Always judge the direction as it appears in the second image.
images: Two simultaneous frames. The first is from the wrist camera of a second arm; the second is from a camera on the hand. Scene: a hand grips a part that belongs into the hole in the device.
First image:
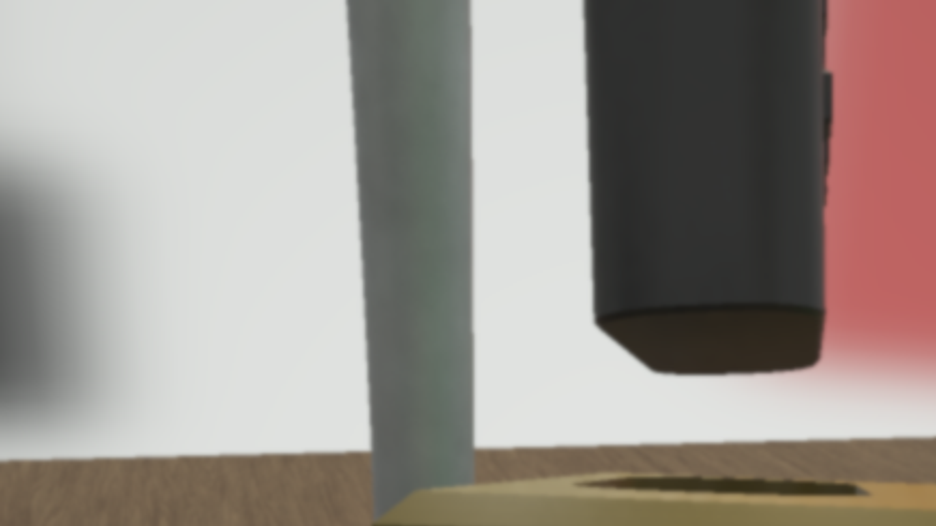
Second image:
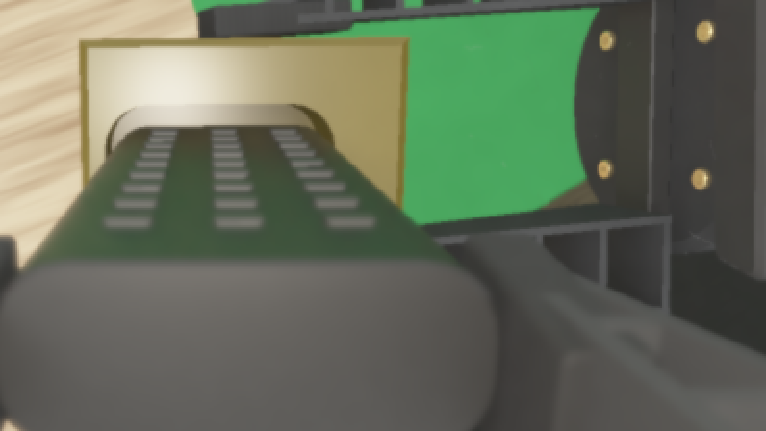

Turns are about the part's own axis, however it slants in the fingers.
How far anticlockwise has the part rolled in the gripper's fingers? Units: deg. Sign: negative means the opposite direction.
0
